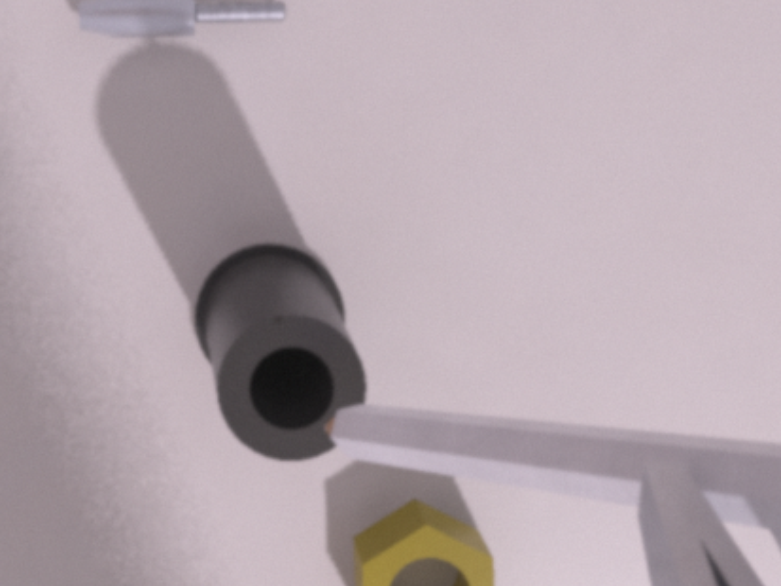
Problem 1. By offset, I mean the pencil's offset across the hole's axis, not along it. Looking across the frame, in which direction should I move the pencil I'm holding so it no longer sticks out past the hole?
To the left.
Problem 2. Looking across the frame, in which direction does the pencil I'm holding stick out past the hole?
To the right.
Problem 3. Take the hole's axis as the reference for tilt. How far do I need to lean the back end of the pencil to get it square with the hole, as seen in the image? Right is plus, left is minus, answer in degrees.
-21°
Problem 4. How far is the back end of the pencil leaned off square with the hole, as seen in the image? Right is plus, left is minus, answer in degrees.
21°
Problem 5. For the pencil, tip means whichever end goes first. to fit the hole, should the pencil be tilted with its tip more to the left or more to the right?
right
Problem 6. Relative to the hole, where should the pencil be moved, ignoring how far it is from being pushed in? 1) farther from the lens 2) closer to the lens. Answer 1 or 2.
2
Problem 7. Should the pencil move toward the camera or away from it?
toward
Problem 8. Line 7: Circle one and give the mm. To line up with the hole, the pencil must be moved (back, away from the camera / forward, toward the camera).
Forward, toward the camera, 3.1 mm
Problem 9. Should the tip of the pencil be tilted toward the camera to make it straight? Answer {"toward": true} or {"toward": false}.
{"toward": true}
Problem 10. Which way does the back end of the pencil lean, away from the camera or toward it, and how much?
Toward the camera, 10 degrees.
